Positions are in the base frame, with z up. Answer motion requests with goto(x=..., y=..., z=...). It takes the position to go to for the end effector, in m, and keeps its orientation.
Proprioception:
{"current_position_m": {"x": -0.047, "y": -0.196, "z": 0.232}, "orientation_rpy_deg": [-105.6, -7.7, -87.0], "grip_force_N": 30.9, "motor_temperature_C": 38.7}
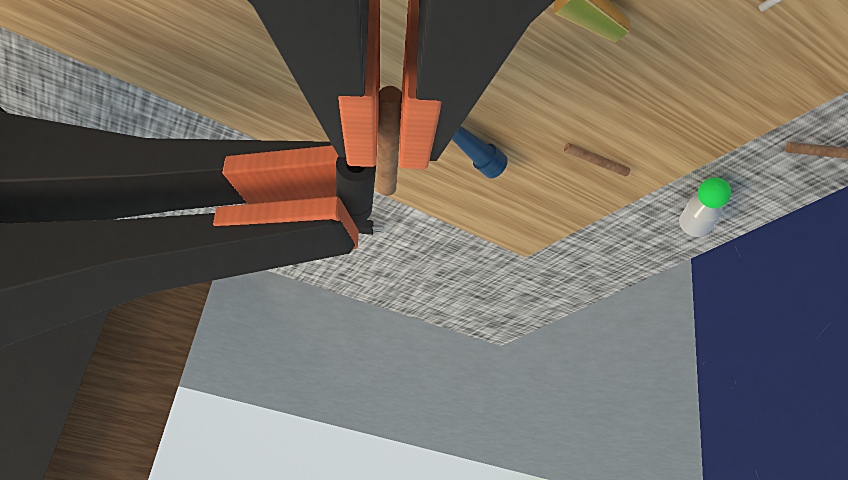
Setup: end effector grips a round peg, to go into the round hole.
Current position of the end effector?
{"x": -0.047, "y": -0.196, "z": 0.232}
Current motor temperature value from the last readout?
38.7 C
